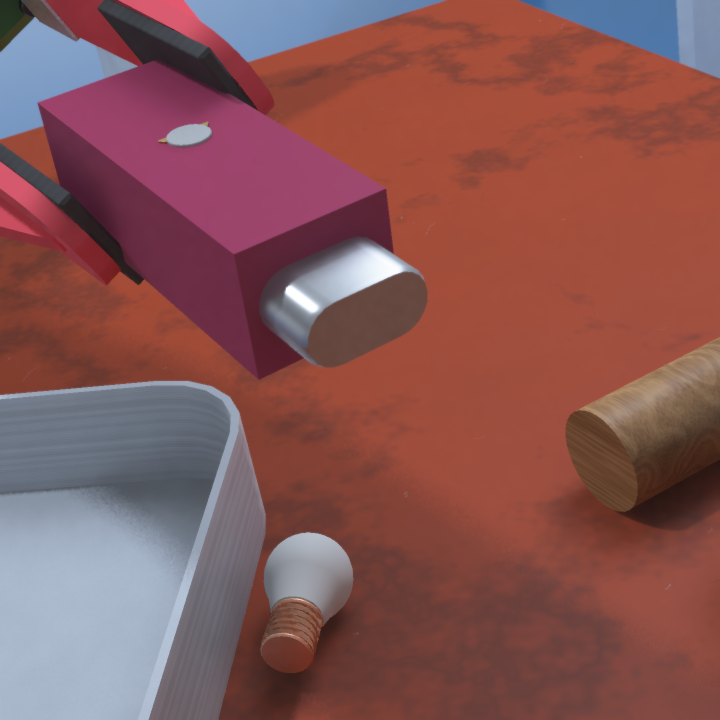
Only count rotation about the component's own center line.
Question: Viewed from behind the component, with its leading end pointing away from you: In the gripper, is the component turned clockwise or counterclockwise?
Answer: counterclockwise
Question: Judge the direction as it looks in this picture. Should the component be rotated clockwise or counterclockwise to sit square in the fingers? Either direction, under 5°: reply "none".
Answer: counterclockwise
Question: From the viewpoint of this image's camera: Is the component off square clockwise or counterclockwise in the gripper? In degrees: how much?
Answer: clockwise, 26°
